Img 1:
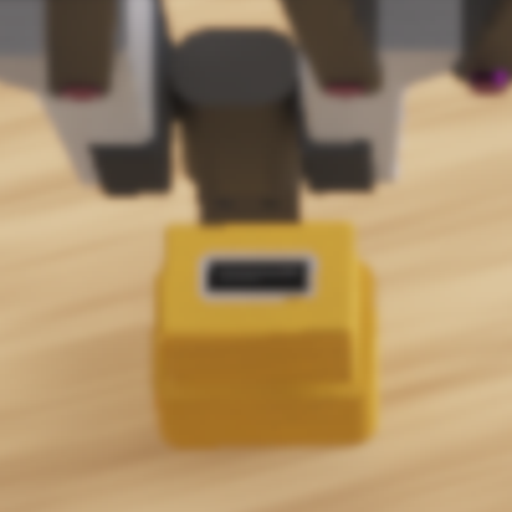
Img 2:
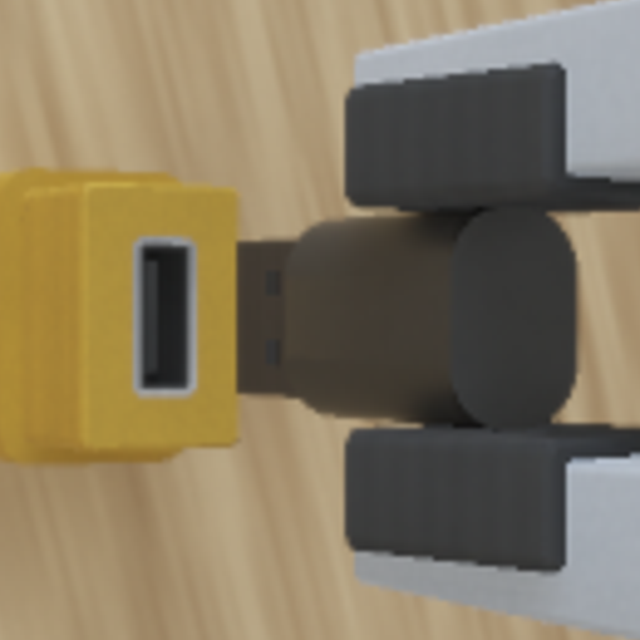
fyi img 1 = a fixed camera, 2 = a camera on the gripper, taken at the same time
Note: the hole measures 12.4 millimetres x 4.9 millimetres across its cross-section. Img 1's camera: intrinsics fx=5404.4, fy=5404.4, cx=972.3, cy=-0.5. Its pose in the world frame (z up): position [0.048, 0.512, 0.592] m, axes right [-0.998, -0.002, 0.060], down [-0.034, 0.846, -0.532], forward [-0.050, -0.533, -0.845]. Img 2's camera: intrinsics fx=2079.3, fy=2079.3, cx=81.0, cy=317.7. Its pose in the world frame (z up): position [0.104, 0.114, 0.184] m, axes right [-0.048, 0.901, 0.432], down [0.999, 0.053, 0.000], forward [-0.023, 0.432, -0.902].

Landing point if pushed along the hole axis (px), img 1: (257, 276)
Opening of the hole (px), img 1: (258, 276)
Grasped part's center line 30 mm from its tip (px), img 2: (490, 318)
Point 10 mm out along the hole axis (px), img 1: (253, 234)
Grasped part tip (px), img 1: (250, 210)
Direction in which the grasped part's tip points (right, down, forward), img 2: [-0.43, 0.00, 0.90]
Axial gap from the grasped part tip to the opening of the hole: 16 mm
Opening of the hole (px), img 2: (164, 317)
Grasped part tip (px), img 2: (258, 317)
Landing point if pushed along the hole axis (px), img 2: (164, 317)
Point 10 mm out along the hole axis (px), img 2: (222, 316)

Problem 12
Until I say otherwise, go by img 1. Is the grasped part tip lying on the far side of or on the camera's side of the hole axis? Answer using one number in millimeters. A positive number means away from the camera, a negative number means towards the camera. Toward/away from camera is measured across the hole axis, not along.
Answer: 0
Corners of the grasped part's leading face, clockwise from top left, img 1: (199, 194), (302, 193), (302, 226), (198, 228)

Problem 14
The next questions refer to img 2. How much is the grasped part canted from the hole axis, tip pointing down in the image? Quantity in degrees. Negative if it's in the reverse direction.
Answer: 0
